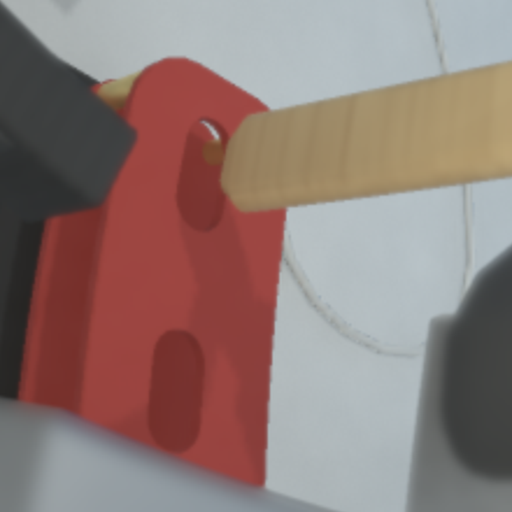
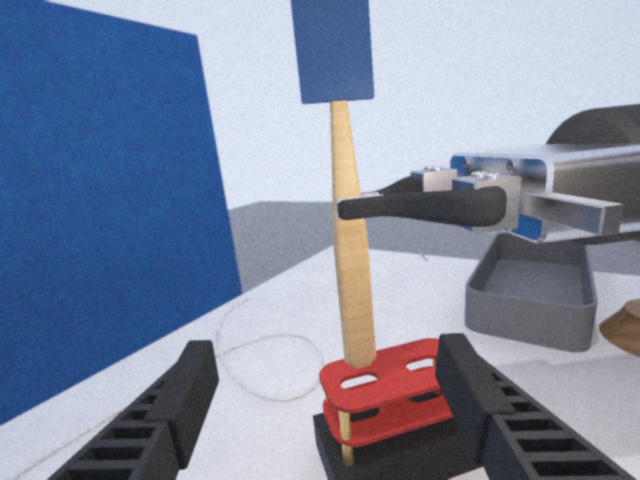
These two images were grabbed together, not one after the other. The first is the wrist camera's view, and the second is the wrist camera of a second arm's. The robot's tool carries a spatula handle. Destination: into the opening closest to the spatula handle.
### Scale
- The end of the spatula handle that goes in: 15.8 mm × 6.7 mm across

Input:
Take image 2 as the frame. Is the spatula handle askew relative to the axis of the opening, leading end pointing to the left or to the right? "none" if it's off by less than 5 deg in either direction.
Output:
none

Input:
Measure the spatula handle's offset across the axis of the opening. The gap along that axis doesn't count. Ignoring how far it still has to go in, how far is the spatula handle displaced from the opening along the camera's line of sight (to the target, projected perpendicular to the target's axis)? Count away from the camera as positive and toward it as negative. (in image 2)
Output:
-1.6 mm

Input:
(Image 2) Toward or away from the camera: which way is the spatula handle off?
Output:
Toward the camera

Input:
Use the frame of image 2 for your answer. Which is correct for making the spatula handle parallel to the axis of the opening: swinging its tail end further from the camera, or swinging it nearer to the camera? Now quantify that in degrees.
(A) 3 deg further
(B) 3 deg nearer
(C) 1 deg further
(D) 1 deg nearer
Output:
B

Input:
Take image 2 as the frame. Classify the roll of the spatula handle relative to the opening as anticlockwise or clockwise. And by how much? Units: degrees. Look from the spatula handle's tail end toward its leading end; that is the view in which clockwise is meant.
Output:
Clockwise, 2 deg

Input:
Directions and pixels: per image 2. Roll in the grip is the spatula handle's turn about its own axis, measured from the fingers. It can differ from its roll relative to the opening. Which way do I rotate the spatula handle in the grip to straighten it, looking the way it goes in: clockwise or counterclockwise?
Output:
clockwise

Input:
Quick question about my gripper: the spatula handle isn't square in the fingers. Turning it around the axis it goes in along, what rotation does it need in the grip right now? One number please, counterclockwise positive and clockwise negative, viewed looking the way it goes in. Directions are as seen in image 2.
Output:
-8°
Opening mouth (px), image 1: (205, 173)
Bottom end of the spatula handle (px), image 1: (232, 165)
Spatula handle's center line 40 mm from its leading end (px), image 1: (440, 130)
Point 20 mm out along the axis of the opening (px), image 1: (284, 156)
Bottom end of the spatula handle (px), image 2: (361, 365)
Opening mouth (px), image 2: (359, 380)
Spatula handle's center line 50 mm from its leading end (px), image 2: (352, 266)
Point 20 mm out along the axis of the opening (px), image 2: (356, 345)
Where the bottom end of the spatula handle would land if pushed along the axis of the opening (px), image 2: (362, 382)
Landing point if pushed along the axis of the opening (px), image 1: (195, 173)

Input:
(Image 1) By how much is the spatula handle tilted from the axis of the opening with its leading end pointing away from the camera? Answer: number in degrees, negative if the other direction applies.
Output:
-3

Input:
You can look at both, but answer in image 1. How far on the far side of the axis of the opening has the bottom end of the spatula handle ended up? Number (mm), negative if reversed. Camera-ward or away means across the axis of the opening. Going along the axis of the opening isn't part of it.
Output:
-2.1
